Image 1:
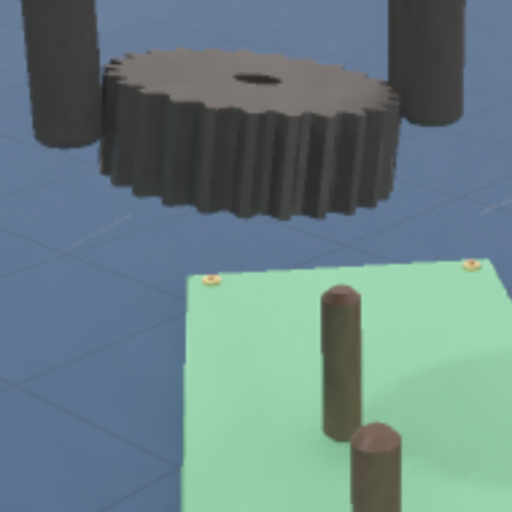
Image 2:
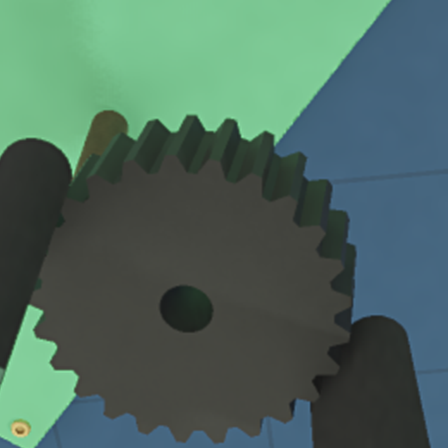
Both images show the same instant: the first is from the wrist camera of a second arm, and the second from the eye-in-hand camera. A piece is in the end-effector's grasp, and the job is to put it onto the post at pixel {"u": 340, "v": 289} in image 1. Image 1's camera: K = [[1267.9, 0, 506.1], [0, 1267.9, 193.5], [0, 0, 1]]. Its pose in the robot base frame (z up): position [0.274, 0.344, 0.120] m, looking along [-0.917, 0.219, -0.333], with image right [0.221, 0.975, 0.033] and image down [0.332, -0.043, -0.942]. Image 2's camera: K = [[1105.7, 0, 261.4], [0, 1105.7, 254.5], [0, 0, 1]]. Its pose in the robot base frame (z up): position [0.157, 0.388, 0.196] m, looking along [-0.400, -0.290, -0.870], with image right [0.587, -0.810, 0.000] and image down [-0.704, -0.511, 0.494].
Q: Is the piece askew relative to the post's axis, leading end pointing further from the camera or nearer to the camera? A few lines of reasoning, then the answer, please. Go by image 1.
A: If it were straight, the piece would be seen about 71° from end-on
It's seen about 74° from end-on
Its back end leans 74 - 71 = 3° further from the camera, so its leading end points nearer to the camera
=> nearer
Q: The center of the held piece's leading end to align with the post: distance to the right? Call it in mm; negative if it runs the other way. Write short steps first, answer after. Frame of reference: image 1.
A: Leading end at (249, 174), post at (340, 289)
Gap along the axis ≈ 26.2 mm
Pushed straight on, it lands at (254, 329)
Its miss has a component of 86.9 px to the left
Scale that way ≈ 6.11 px/mm
Offset = 86.9 / 6.11 = 14.2 mm
=> 14.2
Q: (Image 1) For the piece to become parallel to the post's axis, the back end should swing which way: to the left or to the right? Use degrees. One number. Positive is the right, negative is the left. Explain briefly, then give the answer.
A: Leading end at (249, 174)
10 mm back along its center line: (254, 110)
If it were straight, that would be at (246, 111)
The difference has a component of 7.9 px to the right
At about 6.78 px/mm, that's 7.9 / 6.78 = 1.2 mm
Its back end leans asin(1.2 / 10) = 7° that way, so its leading end points to the left
=> -7
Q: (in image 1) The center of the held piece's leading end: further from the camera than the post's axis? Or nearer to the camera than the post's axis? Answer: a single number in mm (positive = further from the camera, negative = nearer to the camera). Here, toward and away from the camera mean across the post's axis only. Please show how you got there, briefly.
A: Image 1: leading end at (249, 174), post at (340, 289)
Image 2: leading end at (204, 258), post at (90, 192)
Let g be the gap along the axis, d the offset away from image 1's camera, and s the offset to the right in image 1
s ≈ -14.2 mm
In image 1 it looks 17.8 mm out along the axis: 0.91 g + 0.4 d + 0.01 s = 17.8
In image 2 it looks 4.3 mm out along the axis: 0.46 g + 0.83 d - 0.3 s = 4.3
Solving: g = 26.0 mm, d = -14.4 mm
=> -14.4
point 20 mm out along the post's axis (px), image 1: (339, 179)
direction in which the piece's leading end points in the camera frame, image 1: [-0.14, 0.95, 0.27]
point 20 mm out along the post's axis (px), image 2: (72, 251)
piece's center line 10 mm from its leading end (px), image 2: (192, 291)
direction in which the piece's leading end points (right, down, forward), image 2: [0.12, -0.46, 0.88]
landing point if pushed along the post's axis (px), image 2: (211, 179)
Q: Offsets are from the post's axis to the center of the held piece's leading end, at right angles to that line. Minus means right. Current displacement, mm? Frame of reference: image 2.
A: -19.3 mm
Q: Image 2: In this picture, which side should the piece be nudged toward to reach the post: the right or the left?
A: It should be nudged toward the left.
